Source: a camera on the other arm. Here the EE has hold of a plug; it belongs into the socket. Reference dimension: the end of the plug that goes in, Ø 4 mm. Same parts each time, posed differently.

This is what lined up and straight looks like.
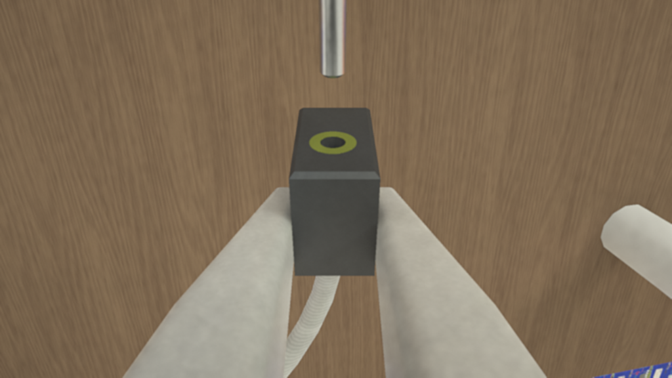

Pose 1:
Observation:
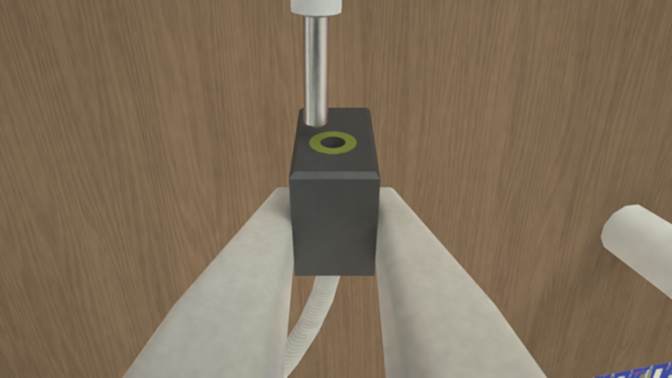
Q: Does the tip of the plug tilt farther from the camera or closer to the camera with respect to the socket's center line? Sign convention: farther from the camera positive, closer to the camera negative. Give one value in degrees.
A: -3

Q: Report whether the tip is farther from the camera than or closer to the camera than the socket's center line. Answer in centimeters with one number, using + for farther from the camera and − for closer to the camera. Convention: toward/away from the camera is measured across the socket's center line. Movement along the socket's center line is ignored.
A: 0.16
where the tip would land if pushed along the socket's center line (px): [316, 138]
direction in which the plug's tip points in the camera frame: [-0.02, 0.86, 0.51]

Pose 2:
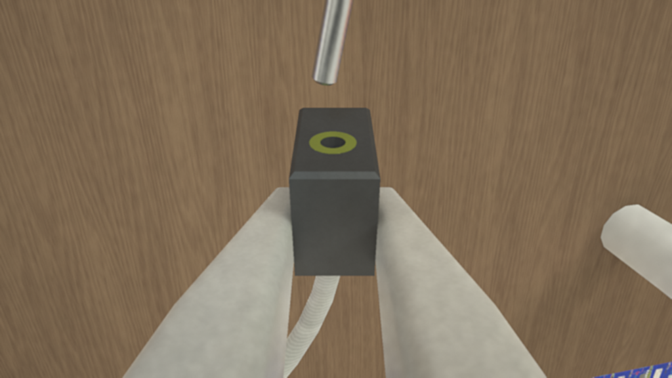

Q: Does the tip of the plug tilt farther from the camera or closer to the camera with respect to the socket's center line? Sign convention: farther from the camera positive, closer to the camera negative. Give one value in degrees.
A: 0

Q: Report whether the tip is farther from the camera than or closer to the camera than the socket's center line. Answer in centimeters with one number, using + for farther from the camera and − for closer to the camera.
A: -0.02
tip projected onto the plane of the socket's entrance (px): [324, 143]
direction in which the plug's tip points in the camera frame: [-0.19, 0.82, 0.53]

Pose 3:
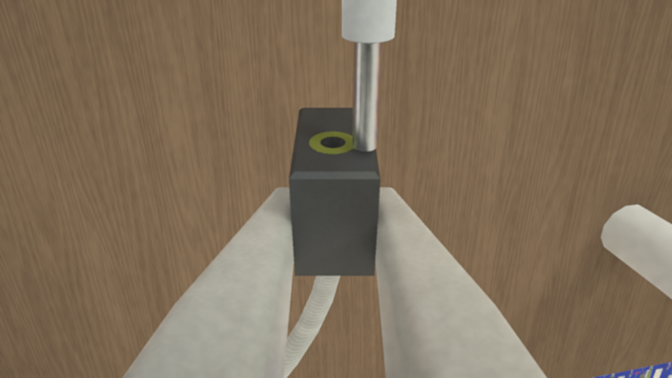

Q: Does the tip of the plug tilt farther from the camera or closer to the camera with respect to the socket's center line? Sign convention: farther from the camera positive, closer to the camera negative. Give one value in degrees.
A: -1

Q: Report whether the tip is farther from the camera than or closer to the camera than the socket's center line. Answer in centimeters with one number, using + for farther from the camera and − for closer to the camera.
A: -0.24
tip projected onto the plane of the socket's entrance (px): [364, 149]
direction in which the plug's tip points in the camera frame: [0.01, 0.84, 0.54]

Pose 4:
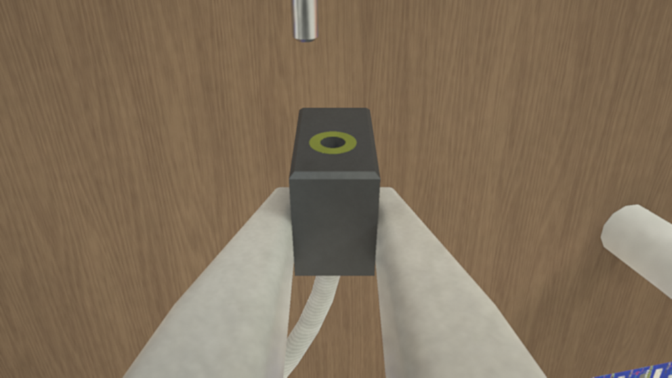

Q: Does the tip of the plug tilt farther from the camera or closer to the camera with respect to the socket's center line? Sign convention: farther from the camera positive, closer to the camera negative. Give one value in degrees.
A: 0

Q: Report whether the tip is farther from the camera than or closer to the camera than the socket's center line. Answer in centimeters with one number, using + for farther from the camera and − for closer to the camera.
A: 0.21
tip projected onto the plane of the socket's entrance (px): [308, 136]
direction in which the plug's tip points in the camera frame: [0.00, 0.84, 0.55]

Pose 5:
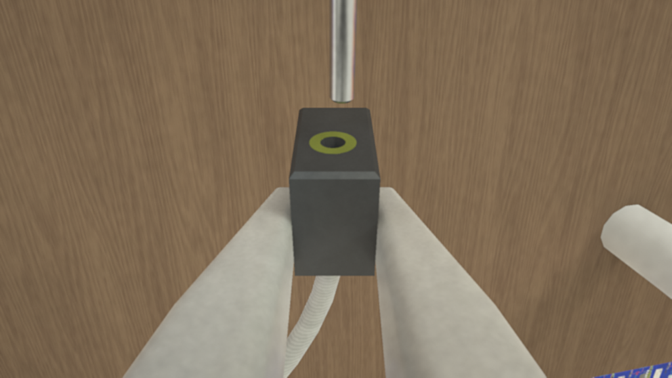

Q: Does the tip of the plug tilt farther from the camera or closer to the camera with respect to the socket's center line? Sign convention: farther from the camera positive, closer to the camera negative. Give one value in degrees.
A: 0

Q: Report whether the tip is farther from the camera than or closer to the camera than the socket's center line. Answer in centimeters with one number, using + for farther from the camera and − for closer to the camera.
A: 0.02
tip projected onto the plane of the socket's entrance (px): [341, 142]
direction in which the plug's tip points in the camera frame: [-0.01, 0.84, 0.55]

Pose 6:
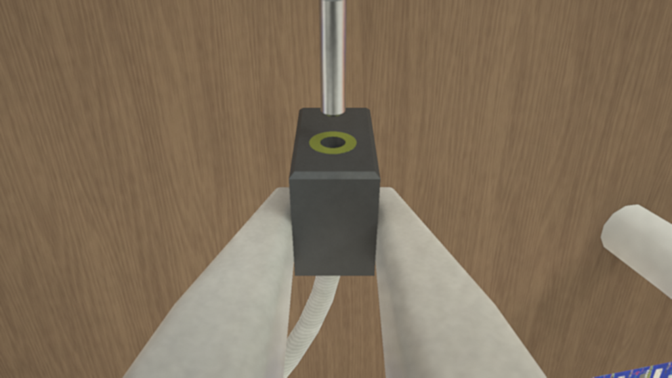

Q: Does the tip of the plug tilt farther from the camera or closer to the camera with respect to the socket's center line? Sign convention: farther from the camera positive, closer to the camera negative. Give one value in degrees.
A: 0

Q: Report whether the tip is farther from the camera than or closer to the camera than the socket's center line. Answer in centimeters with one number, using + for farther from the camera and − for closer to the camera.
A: -0.01
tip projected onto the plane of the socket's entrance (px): [333, 142]
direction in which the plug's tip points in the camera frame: [0.00, 0.84, 0.55]

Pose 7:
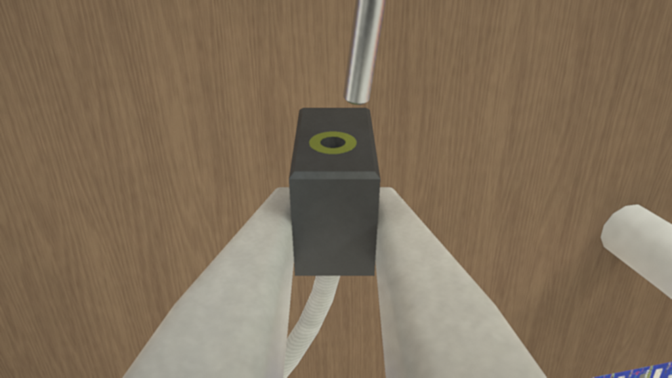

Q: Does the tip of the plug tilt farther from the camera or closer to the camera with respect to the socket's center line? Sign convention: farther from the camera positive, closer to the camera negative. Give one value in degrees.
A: 3

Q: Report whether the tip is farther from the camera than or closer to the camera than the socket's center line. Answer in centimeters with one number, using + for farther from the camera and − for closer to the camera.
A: -0.39
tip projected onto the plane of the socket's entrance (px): [354, 154]
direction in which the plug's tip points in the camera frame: [-0.11, 0.80, 0.60]
